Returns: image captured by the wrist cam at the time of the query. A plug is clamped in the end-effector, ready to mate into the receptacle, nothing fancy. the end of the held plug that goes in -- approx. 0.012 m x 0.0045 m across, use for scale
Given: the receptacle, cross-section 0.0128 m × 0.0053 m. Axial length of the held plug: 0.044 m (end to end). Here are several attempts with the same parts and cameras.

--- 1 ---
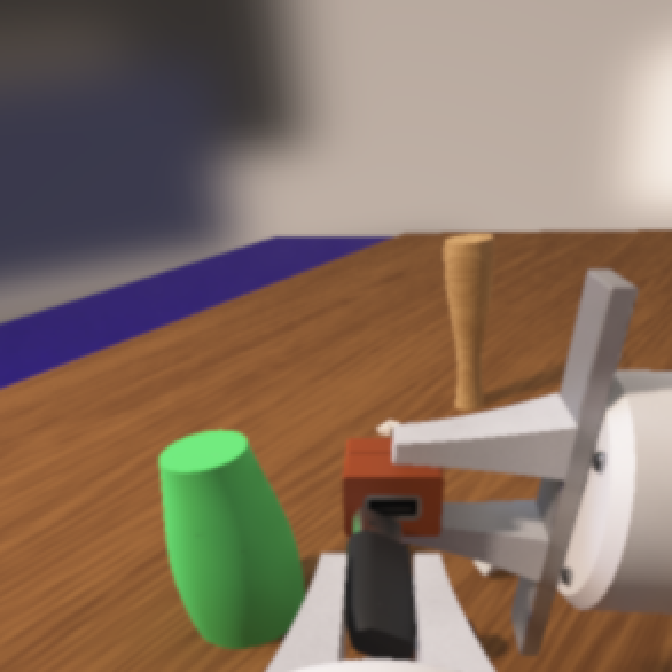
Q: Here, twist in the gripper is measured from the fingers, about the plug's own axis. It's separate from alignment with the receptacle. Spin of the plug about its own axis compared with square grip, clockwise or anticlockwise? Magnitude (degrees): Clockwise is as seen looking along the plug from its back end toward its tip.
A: Clockwise, 28°
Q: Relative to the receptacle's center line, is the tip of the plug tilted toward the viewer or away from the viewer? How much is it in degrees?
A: Toward, 3°
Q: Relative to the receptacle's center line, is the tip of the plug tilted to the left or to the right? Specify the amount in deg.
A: Left, 2°

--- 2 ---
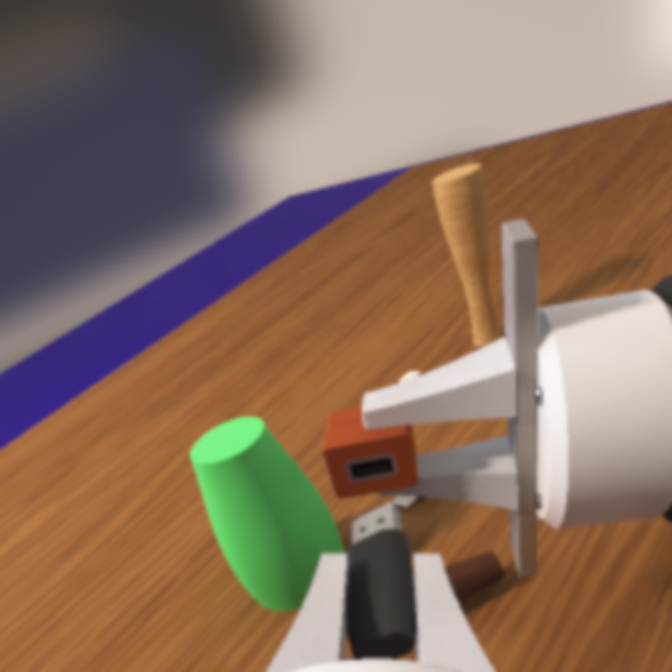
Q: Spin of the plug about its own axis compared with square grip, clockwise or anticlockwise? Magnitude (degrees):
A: Anticlockwise, 32°
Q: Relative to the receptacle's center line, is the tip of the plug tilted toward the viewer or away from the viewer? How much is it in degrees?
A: Toward, 1°
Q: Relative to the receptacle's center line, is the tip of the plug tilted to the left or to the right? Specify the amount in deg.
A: Left, 3°

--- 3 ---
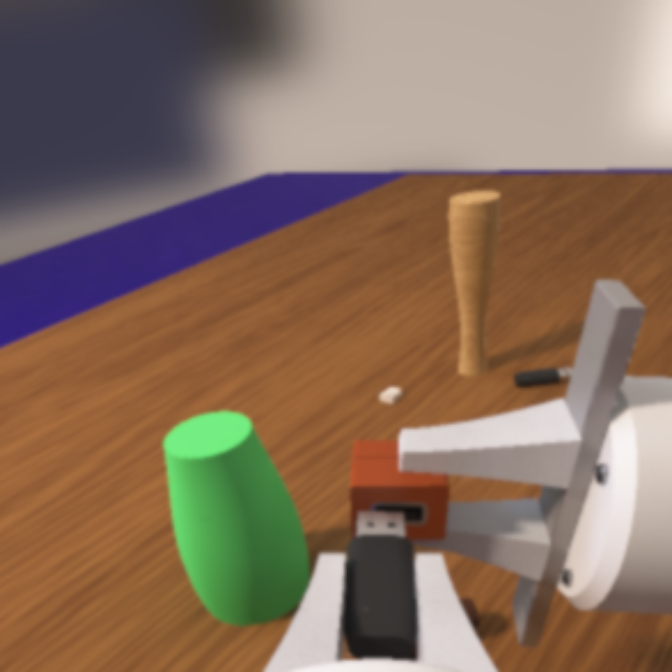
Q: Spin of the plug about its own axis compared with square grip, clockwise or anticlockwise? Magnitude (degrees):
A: Clockwise, 2°
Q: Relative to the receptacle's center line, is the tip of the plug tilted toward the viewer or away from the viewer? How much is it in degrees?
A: 0°
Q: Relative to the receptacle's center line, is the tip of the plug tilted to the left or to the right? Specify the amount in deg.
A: 0°
